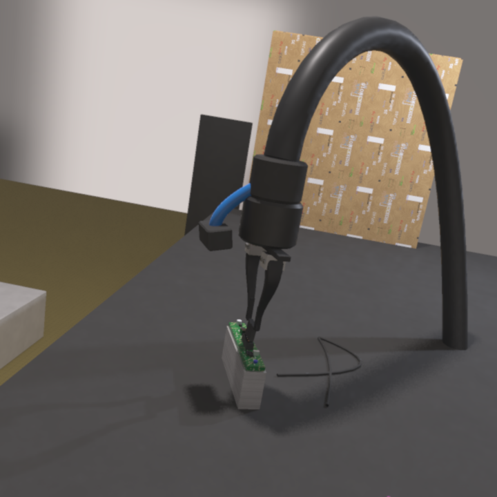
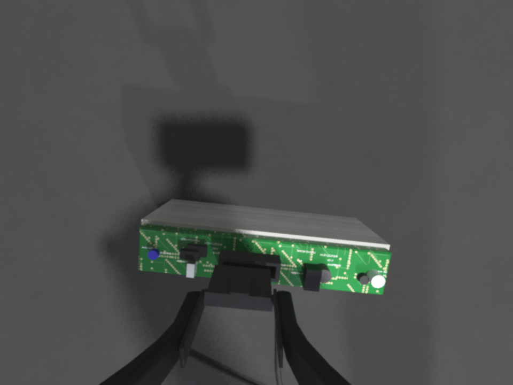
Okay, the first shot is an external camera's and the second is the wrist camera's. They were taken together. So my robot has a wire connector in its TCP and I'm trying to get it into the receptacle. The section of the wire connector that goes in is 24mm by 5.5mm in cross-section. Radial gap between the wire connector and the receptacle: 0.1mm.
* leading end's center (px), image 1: (248, 337)
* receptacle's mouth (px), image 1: (248, 338)
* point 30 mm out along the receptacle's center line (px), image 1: (252, 315)
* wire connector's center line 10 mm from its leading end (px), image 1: (251, 329)
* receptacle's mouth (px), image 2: (248, 270)
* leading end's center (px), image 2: (242, 272)
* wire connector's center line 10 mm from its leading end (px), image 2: (240, 286)
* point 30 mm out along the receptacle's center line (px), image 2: (245, 312)
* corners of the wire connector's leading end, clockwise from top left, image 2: (215, 264), (270, 269), (268, 280), (214, 275)
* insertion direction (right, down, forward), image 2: [0.01, -0.19, 0.98]
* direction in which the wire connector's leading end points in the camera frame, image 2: [0.02, -0.29, 0.96]
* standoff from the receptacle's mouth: 2.7 mm
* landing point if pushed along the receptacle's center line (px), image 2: (242, 269)
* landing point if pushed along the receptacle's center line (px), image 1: (248, 339)
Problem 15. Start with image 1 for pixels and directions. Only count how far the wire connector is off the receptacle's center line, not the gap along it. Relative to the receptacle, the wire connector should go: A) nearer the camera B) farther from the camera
B
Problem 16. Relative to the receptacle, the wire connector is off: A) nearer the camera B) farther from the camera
A
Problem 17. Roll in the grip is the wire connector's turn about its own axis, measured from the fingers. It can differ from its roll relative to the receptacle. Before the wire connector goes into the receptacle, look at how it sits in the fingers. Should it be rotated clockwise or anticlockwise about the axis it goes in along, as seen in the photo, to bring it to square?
It should be rotated anticlockwise.
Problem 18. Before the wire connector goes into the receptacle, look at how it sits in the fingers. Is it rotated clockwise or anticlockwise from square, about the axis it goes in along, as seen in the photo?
It's rotated clockwise from square.
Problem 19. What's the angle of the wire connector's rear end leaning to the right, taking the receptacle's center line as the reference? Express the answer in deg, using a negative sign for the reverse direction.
+6
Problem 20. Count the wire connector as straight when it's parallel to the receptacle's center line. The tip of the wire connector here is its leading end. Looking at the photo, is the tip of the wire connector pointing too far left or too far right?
It's pointing too far left.
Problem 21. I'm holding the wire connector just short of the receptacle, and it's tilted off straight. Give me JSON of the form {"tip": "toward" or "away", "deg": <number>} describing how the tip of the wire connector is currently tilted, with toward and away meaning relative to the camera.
{"tip": "toward", "deg": 2}
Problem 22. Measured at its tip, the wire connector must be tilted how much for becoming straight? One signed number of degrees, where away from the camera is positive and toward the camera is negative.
+2°
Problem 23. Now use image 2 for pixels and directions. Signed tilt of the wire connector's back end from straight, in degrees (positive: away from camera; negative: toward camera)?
+6°
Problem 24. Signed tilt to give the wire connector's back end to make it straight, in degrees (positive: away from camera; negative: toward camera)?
-6°
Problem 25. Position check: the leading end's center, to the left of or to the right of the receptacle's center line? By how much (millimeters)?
2.8 mm left
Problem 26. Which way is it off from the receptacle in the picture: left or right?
Left
